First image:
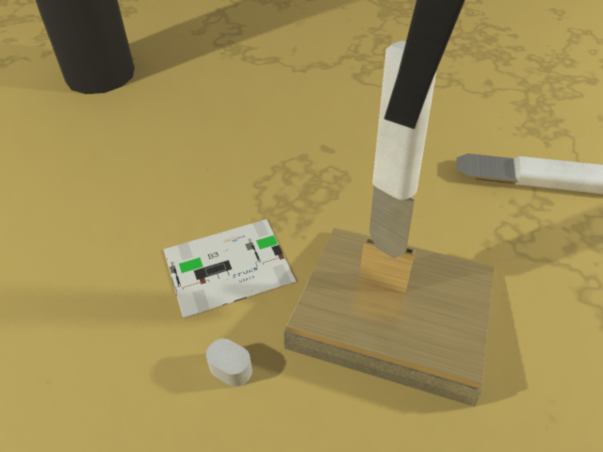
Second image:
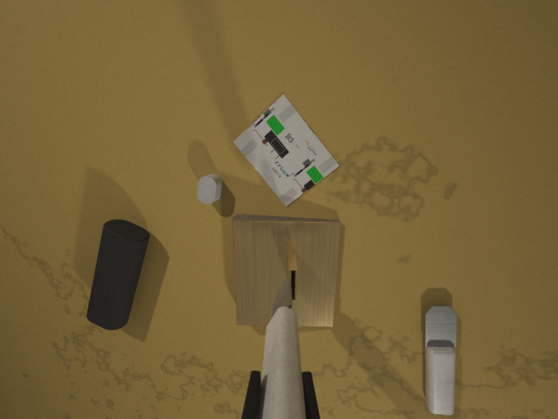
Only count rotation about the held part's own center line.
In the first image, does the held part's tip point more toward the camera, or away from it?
away
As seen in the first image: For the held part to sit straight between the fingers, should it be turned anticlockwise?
yes
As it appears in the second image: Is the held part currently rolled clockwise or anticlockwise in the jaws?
clockwise
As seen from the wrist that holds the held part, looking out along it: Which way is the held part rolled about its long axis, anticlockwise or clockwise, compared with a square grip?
clockwise
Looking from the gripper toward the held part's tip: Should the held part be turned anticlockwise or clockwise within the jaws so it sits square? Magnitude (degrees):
anticlockwise, 28°
